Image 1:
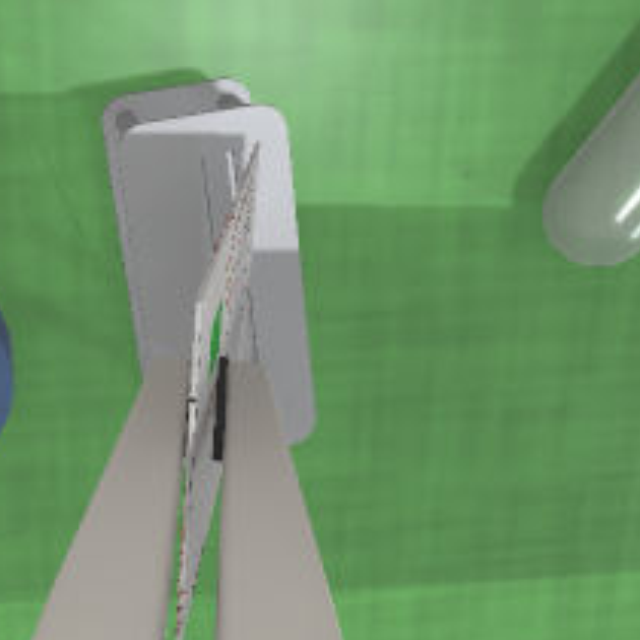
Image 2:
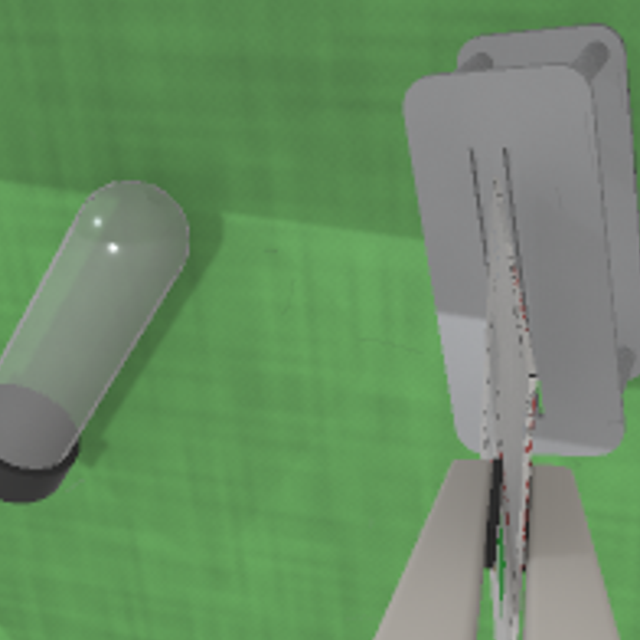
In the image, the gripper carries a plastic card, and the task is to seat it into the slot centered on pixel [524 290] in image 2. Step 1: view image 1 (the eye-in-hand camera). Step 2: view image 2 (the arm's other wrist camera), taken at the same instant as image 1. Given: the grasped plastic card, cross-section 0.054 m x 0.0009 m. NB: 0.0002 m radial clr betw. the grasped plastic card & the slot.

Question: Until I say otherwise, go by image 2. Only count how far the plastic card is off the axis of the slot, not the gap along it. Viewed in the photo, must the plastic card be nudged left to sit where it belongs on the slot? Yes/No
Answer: No
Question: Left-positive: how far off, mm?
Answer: 6 mm
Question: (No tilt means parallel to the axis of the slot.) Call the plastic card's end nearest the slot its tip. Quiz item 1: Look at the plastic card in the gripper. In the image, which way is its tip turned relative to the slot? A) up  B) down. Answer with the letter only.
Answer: B
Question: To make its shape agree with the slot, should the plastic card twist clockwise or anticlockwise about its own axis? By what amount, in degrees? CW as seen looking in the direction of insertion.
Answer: anticlockwise, 10°
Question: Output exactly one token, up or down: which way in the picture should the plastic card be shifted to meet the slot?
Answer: up
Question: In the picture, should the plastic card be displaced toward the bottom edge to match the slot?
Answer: No
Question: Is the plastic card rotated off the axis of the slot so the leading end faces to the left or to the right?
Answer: left
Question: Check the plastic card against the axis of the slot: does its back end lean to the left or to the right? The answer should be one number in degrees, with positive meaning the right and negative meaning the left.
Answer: 17
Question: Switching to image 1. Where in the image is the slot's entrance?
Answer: [215, 283]
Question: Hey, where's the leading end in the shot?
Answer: [248, 270]
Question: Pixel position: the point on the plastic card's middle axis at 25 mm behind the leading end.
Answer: [235, 316]
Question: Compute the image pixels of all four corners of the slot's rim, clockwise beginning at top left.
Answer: [196, 161], [203, 160], [233, 395], [227, 396]
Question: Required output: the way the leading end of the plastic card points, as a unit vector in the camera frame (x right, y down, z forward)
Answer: [0.16, -0.38, 0.91]
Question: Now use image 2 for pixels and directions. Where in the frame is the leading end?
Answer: [488, 317]
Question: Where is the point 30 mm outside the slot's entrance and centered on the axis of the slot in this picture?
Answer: [483, 357]
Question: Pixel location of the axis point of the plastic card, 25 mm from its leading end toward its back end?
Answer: [495, 372]
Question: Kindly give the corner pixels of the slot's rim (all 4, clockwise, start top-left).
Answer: [503, 152], [510, 152], [544, 414], [537, 414]
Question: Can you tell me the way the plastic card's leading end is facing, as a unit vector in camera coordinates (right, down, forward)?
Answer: [-0.02, -0.45, 0.89]
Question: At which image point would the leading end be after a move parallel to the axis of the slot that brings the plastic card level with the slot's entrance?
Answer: [495, 307]
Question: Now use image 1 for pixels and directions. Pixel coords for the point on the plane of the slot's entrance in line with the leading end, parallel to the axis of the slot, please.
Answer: [243, 263]
